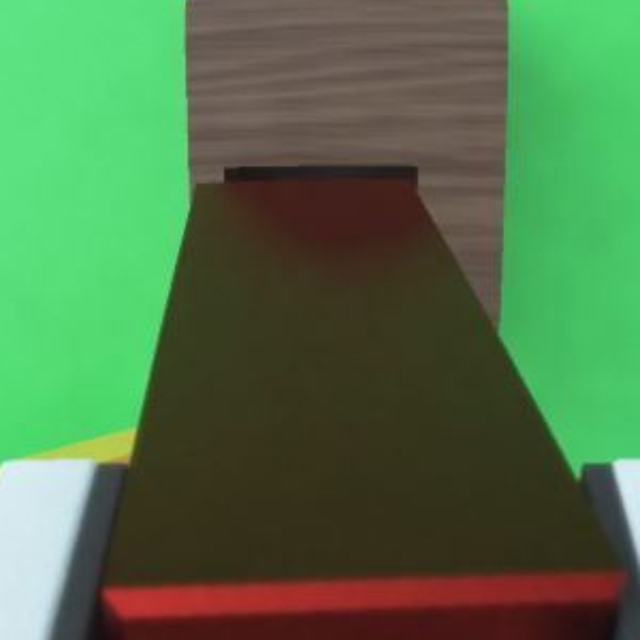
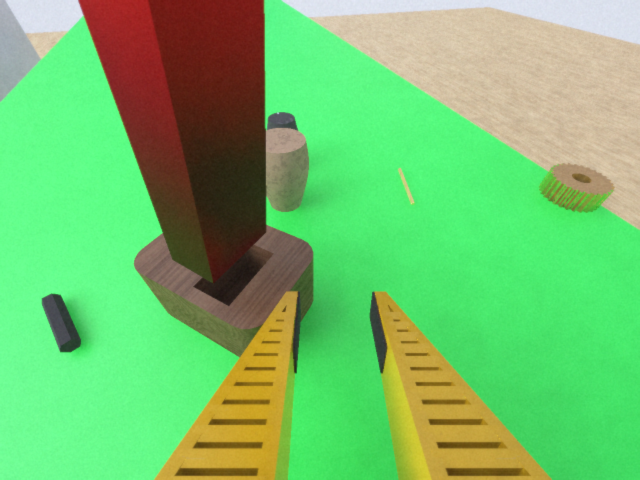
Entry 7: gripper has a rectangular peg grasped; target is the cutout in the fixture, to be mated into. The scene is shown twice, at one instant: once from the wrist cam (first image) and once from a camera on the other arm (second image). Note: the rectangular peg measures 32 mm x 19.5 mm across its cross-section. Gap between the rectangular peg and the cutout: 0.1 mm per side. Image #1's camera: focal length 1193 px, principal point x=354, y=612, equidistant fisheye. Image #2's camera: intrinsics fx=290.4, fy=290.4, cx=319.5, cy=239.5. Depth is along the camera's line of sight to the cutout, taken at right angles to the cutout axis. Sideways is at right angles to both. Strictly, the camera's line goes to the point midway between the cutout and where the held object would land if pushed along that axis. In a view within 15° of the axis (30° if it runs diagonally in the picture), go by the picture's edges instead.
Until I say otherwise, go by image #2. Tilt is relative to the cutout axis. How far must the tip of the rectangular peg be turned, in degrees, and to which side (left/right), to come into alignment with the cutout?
6.3 degrees, right
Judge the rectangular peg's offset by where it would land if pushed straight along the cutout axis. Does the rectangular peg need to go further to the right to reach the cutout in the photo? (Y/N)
Y
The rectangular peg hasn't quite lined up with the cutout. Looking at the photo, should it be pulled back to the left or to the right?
It should be pulled back to the right.
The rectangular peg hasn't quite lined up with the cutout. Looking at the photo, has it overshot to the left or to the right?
It has overshot to the left.
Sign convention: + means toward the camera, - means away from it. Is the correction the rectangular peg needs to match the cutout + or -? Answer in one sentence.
The correction is -.
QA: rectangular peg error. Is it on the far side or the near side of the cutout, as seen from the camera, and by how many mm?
Near side, 1 mm
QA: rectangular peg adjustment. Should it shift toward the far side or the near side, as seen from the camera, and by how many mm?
Far side, 1 mm
